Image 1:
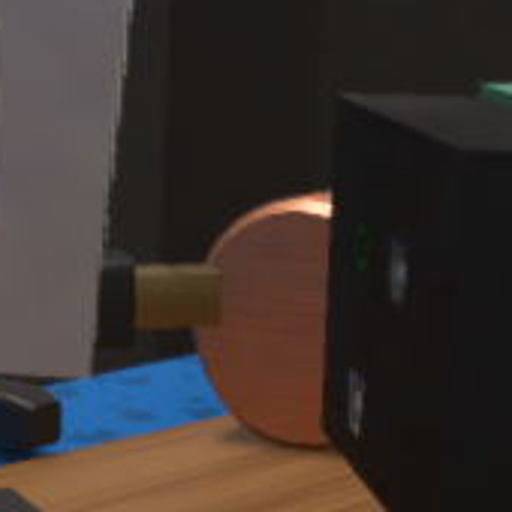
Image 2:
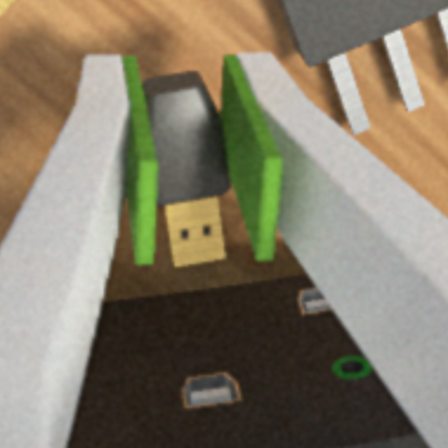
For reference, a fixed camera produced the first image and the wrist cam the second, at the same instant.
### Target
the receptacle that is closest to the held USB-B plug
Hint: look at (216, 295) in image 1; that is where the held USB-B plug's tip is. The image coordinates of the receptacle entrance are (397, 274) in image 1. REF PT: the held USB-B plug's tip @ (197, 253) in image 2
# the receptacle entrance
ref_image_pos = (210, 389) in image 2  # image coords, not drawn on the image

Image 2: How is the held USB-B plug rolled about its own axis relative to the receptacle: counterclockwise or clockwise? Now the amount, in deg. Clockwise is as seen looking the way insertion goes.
0°

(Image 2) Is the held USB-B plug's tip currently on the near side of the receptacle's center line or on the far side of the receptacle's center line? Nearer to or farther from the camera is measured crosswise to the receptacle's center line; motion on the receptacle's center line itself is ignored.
Far side

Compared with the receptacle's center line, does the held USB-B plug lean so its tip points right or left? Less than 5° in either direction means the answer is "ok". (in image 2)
ok

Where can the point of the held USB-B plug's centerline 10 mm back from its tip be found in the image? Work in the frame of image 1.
(143, 297)

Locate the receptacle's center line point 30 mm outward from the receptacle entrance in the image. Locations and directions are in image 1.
(180, 271)

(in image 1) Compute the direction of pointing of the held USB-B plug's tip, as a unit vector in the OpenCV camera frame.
[0.96, 0.00, 0.26]

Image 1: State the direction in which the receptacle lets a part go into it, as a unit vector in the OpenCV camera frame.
[0.98, 0.03, 0.22]

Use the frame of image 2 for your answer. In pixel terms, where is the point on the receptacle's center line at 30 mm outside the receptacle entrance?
(197, 235)

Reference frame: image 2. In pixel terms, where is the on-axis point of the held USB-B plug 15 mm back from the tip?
(185, 169)

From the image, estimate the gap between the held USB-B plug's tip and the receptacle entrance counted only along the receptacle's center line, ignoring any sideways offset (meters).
0.025 m

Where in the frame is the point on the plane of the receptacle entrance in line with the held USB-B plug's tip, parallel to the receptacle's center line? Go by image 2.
(207, 379)

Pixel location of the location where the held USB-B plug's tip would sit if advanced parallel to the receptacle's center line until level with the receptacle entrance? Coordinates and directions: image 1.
(396, 297)

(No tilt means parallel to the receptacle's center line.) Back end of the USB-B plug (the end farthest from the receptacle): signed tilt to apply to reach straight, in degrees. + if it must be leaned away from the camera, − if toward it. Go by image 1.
2°

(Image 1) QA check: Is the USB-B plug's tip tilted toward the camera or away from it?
The tip is tilted 2° away from the camera.
